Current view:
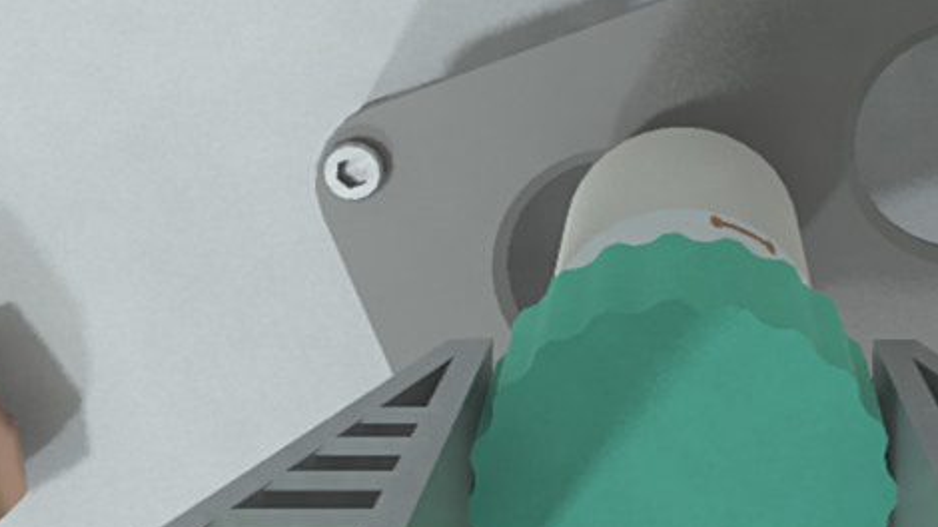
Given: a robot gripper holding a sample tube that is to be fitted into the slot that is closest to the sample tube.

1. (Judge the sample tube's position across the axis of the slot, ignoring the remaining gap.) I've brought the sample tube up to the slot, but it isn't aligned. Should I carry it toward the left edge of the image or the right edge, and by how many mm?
The left edge, 6.4 mm
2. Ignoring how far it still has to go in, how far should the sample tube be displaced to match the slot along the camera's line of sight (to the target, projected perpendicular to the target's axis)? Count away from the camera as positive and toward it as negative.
+6.5 mm
